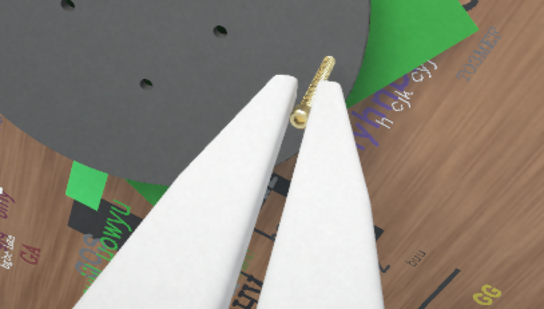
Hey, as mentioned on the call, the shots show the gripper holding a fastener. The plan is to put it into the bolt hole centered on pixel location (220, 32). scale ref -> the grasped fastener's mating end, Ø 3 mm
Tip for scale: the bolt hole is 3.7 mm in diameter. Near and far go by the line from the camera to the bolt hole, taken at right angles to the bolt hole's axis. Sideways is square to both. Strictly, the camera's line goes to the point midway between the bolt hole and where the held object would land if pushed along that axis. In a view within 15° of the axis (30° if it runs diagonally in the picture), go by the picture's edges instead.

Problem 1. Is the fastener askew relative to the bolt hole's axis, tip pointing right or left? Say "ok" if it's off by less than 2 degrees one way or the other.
right
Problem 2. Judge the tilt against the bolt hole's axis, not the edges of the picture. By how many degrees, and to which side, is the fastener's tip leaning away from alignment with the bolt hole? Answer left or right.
3 degrees, right
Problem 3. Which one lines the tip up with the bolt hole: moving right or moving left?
left
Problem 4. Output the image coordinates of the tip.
(329, 60)
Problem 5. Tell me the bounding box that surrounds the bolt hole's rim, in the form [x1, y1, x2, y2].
[213, 25, 227, 38]
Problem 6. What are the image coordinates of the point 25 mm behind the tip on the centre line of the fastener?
(302, 113)
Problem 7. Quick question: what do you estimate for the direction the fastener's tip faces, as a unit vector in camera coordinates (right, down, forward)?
[0.15, -0.47, 0.87]
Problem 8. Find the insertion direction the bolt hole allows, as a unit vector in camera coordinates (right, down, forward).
[0.10, -0.47, 0.88]
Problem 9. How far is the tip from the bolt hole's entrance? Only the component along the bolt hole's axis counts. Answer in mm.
7.0 mm
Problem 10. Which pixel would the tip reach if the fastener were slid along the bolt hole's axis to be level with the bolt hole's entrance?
(334, 48)
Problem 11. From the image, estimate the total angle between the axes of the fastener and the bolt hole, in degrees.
3 degrees
